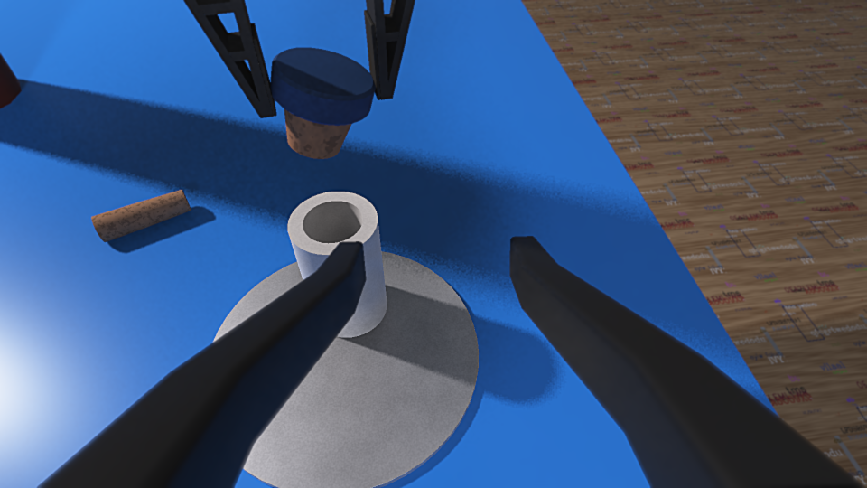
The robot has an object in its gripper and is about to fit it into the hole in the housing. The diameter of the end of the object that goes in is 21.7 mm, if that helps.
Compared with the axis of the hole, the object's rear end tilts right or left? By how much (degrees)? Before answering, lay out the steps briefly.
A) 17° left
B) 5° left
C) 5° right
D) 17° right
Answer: Leading end at [314, 143]
20 mm back along its center line: [323, 88]
If it were straight, that would be at [302, 88]
The difference has a component of 20.2 px right
At about 3.38 px/mm, that's 20.2 / 3.38 = 6.0 mm
Its rear end leans asin(6.0 / 20) = 17° that way, so its leading end points left
So: D
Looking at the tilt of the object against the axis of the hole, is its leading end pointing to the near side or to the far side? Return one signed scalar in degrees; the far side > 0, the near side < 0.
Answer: -1
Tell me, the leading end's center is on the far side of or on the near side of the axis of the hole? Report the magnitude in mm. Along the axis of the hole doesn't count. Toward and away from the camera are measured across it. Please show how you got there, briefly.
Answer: Leading end at [314, 143], hole at [332, 221]
Gap along the axis ≈ 34.5 mm
Pushed straight in, it lands at [329, 217]
Its miss has a component of 3.9 px to the far side
Scale that way ≈ 1.83 px/mm
Offset = 3.9 / 1.83 = 2.1 mm
So: 2.1 mm to the far side
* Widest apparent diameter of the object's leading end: 53 px
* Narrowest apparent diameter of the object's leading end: 28 px
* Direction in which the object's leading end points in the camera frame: [-0.30, 0.71, 0.64]
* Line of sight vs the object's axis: 57°
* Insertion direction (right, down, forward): [-0.01, 0.67, 0.74]
